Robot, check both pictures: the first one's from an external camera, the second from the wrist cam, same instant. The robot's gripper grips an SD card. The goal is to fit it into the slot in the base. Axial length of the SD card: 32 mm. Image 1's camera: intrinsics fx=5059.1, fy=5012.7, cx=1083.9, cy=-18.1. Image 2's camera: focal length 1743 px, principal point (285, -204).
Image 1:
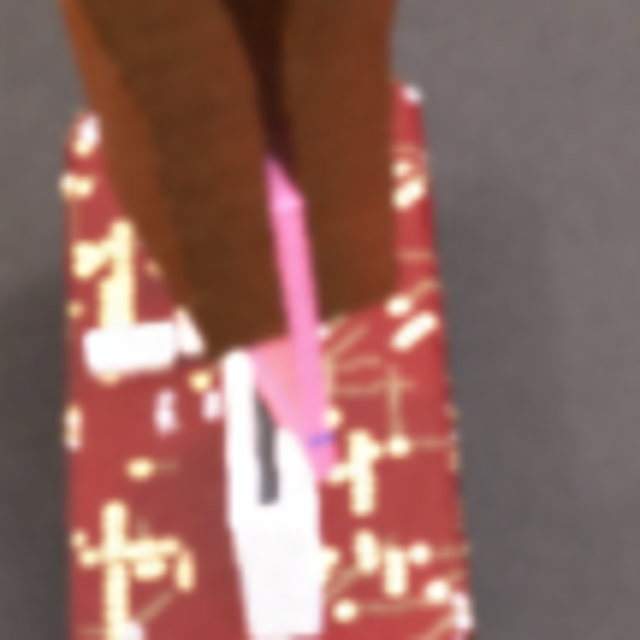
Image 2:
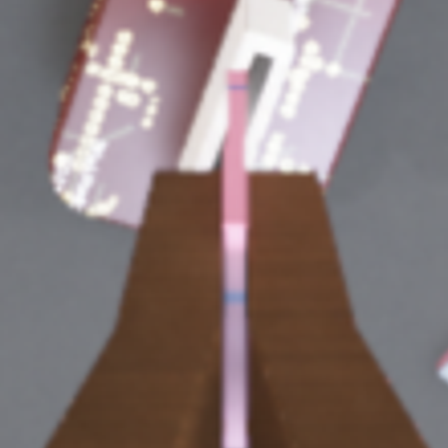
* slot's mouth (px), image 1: (263, 406)
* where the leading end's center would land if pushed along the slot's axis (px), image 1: (275, 408)
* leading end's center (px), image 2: (236, 167)
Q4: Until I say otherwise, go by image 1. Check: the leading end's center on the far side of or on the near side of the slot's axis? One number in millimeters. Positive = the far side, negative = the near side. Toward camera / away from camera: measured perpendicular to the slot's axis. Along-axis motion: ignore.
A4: 0
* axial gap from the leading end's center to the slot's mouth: 3 mm
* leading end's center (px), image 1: (271, 385)
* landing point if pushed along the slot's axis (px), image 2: (236, 155)
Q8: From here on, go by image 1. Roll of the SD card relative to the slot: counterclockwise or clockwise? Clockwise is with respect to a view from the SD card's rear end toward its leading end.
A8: counterclockwise
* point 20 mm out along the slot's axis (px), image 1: (237, 234)
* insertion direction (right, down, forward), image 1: [0.00, 0.77, 0.64]
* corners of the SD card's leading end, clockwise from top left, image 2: (226, 67), (246, 67), (246, 263), (227, 263)
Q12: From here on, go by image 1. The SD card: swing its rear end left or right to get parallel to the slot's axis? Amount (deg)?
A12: 0 degrees
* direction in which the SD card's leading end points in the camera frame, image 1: [0.00, 0.74, 0.67]
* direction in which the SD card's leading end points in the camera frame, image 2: [-0.02, -0.30, 0.96]
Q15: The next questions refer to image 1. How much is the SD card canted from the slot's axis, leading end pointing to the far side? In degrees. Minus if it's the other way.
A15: 2
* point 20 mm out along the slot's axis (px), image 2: (229, 242)
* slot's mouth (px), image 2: (229, 150)
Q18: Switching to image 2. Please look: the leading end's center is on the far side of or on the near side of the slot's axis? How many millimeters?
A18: 1 mm to the far side
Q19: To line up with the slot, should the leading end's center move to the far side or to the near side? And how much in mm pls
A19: 1 mm to the near side
